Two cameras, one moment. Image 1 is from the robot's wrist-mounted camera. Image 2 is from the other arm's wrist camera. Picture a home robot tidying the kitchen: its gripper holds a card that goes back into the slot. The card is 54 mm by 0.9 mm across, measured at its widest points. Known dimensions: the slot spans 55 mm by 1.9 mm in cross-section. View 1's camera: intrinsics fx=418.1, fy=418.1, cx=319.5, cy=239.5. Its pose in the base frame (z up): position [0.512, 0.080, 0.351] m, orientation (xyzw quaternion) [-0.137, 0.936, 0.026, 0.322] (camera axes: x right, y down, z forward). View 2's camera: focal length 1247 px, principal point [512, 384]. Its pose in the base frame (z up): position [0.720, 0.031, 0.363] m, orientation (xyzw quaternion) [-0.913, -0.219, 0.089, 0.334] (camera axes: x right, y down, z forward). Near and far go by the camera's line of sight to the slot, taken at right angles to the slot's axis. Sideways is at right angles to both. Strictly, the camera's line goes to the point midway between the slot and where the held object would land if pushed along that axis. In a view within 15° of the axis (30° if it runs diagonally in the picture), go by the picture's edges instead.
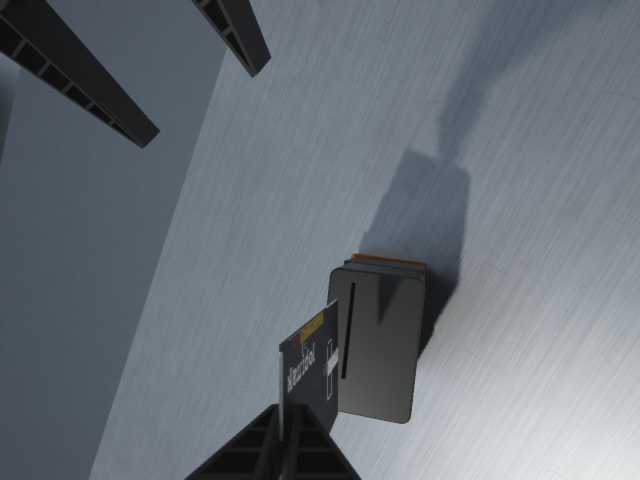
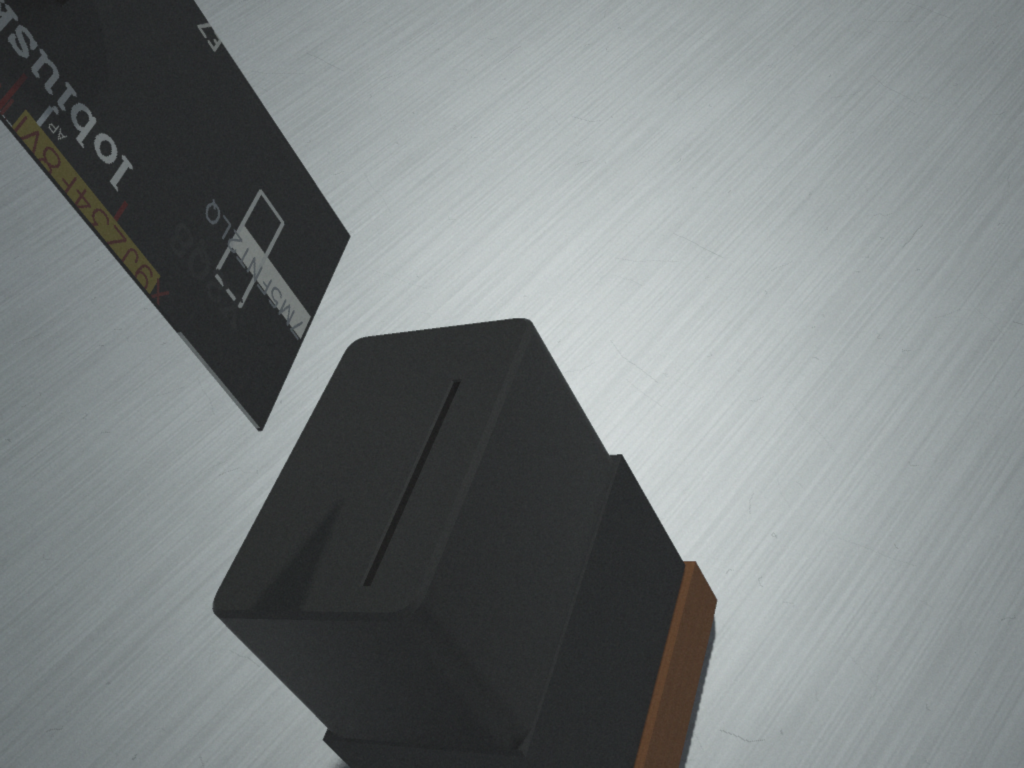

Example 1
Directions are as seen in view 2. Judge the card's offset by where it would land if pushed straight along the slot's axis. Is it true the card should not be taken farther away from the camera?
Yes
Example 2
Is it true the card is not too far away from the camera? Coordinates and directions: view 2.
No
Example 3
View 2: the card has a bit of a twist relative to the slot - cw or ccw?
ccw
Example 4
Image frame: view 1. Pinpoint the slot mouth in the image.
[348, 330]
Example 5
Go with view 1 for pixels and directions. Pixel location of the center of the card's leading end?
[337, 356]
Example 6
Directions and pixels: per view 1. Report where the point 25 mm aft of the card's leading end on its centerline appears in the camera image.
[326, 372]
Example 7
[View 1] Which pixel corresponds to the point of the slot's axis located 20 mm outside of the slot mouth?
[342, 339]
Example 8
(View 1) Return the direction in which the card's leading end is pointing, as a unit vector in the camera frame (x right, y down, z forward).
[0.22, -0.01, 0.98]
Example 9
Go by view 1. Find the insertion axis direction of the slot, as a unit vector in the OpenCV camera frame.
[0.22, -0.01, 0.98]
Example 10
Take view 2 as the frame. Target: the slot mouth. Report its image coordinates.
[413, 476]
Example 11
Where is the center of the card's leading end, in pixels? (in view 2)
[308, 327]
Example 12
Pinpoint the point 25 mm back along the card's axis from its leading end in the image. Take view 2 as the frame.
[236, 228]
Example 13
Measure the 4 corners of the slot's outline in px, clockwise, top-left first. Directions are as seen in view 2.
[452, 382], [459, 382], [370, 582], [362, 582]
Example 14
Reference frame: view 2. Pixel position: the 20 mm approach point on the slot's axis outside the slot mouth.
[367, 412]
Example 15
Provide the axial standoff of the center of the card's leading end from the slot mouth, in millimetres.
42.1
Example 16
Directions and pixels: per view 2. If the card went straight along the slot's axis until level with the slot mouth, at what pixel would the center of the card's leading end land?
[411, 467]
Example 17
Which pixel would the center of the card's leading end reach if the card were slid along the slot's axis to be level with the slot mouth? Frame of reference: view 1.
[350, 335]
